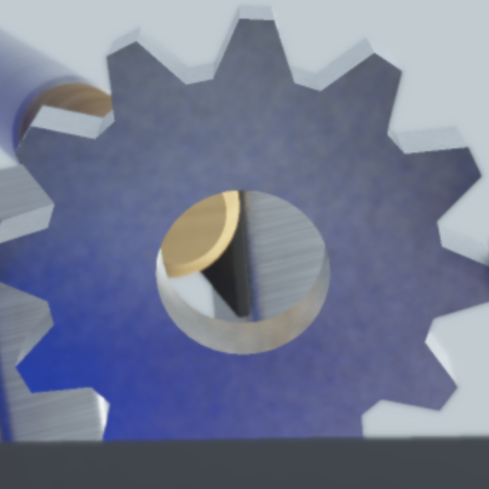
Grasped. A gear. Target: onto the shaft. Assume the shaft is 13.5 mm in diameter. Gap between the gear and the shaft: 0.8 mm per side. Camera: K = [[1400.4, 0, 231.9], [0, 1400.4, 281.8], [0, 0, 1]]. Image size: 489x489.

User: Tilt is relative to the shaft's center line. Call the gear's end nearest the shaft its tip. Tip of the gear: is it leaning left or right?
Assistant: Right.
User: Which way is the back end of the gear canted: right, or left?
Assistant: It's canted left.
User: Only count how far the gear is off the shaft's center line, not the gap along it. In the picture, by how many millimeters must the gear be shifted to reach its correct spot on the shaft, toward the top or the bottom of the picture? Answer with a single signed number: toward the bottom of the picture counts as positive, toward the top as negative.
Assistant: -0.8 mm
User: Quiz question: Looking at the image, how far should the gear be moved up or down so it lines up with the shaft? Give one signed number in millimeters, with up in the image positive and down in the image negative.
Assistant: +0.8 mm
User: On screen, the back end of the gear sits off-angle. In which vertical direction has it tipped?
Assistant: Down
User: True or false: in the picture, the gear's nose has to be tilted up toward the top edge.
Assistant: False
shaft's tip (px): [180, 217]
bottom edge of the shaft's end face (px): [181, 264]
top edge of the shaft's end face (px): [180, 169]
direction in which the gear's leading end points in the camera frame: [0.00, -0.34, 0.94]
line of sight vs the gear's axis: 18.5 deg
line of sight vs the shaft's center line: 23.3 deg
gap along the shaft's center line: 9.1 mm
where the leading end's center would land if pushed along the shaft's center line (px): [209, 222]
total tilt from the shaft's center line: 20.8 deg
